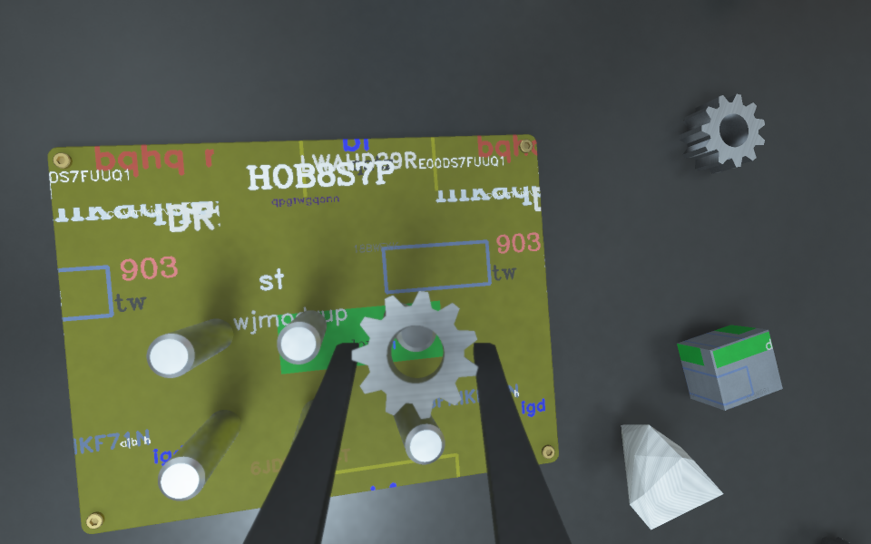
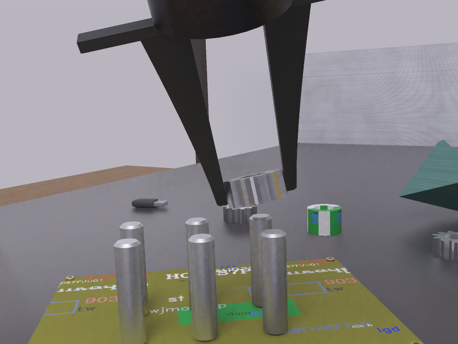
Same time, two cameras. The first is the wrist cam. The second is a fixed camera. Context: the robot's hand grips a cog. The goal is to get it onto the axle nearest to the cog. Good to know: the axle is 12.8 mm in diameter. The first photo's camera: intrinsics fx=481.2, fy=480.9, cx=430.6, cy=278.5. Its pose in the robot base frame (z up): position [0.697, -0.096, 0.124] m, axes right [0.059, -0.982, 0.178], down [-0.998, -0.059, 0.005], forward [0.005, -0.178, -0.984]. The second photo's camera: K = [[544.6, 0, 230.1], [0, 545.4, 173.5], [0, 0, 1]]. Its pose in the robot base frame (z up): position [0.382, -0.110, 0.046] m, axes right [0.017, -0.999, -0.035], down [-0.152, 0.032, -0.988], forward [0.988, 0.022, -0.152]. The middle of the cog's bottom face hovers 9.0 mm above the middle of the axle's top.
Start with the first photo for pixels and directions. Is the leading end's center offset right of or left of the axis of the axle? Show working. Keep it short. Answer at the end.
Leading end at [417, 351], axle at [417, 331]
Gap along the axis ≈ 9.0 mm
Pushed straight on, it lands at [412, 347]
Its miss has a component of 4.4 px left
Scale that way ≈ 3.19 px/mm
Offset = 4.4 / 3.19 = 1.4 mm
Final answer: Left

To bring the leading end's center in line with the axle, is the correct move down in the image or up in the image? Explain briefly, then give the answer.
Leading end at [417, 351], axle at [417, 331]
Gap along the axis ≈ 9.0 mm
Pushed straight on, it lands at [412, 347]
Its miss has a component of 15.1 px down in the image
Scale that way ≈ 3.22 px/mm
Offset = 15.1 / 3.22 = 4.7 mm
Final answer: Up

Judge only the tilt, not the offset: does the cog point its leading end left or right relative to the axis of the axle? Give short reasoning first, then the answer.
Leading end at [417, 351]
10 mm back along its center line: [416, 353]
If it were straight, that would be at [422, 357]
The difference has a component of 6.5 px left
At about 3.65 px/mm, that's 6.5 / 3.65 = 1.8 mm
Its back end leans asin(1.8 / 10) = 10° that way, so its leading end points right
Final answer: Right

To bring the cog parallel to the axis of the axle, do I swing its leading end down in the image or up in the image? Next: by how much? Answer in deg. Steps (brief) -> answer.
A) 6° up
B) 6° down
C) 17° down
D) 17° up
Leading end at [417, 351]
10 mm back along its center line: [416, 353]
If it were straight, that would be at [422, 357]
The difference has a component of 4.0 px up in the image
At about 3.69 px/mm, that's 4.0 / 3.69 = 1.1 mm
Its back end leans asin(1.1 / 10) = 6° that way, so its leading end points down in the image
Final answer: A

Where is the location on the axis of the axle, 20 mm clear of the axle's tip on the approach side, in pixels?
[428, 340]

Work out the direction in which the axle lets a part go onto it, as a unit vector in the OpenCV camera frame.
[-0.18, -0.01, 0.98]

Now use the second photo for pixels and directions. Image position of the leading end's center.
[258, 201]

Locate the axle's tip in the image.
[260, 215]

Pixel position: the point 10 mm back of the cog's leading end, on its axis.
[254, 183]

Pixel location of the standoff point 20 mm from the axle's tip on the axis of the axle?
[259, 180]

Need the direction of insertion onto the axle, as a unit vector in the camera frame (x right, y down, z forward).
[0.04, 0.99, 0.15]

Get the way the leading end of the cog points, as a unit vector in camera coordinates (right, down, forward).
[0.22, 0.98, 0.05]

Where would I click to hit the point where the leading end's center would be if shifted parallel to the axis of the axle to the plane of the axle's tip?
[258, 217]

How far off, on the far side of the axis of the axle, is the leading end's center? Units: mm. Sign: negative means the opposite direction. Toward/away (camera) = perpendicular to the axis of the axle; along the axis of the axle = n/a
-4.8

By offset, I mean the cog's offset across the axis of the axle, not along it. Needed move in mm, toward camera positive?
-4.8 mm
